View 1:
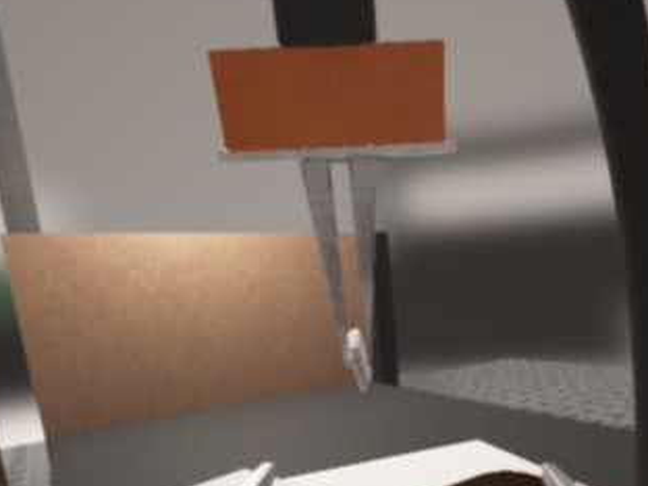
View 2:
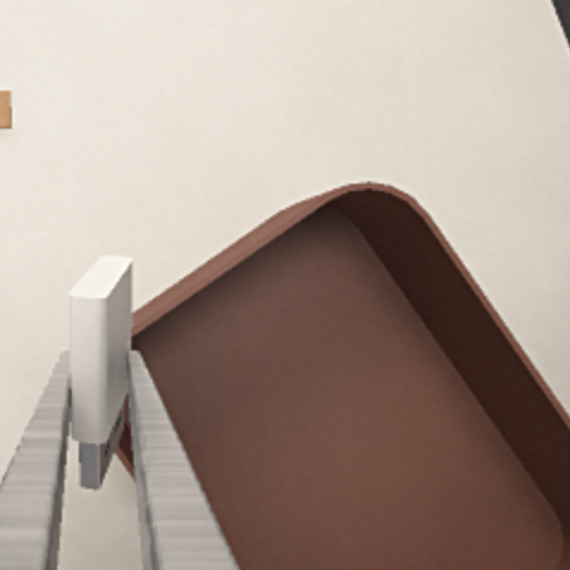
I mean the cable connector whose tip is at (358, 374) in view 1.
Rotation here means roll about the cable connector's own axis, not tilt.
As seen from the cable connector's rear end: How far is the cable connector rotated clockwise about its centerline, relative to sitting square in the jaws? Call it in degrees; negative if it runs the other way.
+14
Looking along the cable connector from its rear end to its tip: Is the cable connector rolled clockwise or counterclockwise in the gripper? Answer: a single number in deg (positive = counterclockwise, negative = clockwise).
-14
